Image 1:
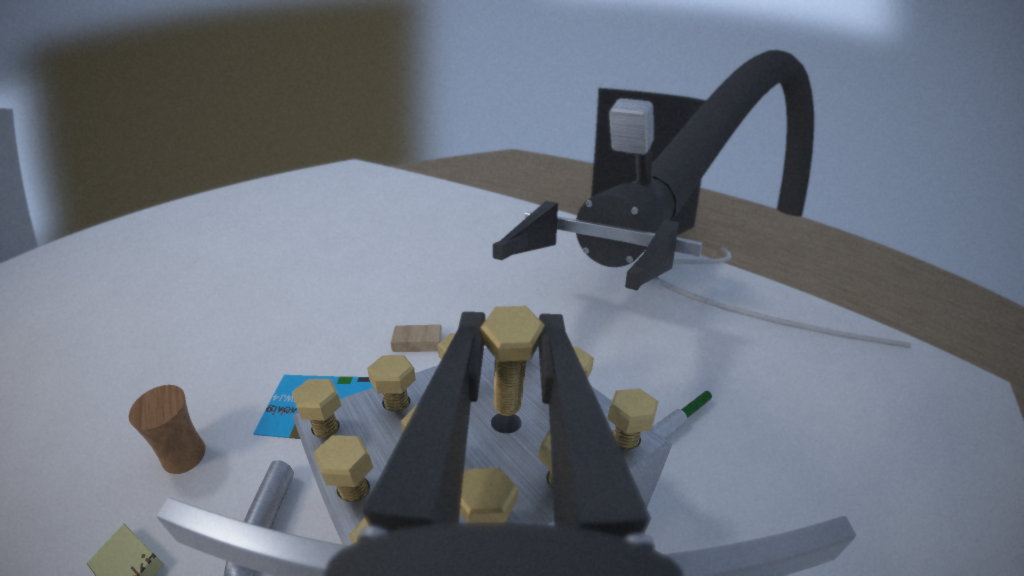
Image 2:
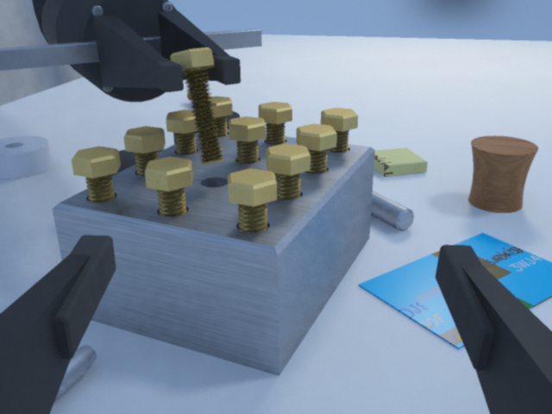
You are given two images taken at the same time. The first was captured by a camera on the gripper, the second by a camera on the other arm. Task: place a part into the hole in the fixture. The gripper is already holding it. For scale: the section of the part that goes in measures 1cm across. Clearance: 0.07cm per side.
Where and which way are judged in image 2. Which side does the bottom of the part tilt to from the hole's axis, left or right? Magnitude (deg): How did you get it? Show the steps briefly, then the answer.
Bottom at (213, 162)
30 mm back along its center line: (197, 86)
If it were straight, that would be at (208, 86)
The difference has a component of 10.7 px left
At about 2.63 px/mm, that's 10.7 / 2.63 = 4.1 mm
Its top leans asin(4.1 / 30) = 8° that way, so its bottom points right
So: Right, 8°
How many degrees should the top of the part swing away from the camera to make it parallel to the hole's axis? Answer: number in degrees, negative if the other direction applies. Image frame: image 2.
-15
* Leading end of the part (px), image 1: (507, 404)
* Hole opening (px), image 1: (506, 422)
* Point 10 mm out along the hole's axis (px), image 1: (506, 402)
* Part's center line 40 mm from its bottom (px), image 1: (512, 331)
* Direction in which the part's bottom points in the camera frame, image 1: [-0.04, 0.73, 0.69]
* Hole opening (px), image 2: (214, 182)
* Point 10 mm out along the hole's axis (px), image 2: (213, 158)
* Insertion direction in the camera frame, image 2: [0.01, 0.91, 0.41]
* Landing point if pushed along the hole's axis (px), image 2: (214, 182)
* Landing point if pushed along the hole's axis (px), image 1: (507, 421)
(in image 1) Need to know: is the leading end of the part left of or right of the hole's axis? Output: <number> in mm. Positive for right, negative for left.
0.3
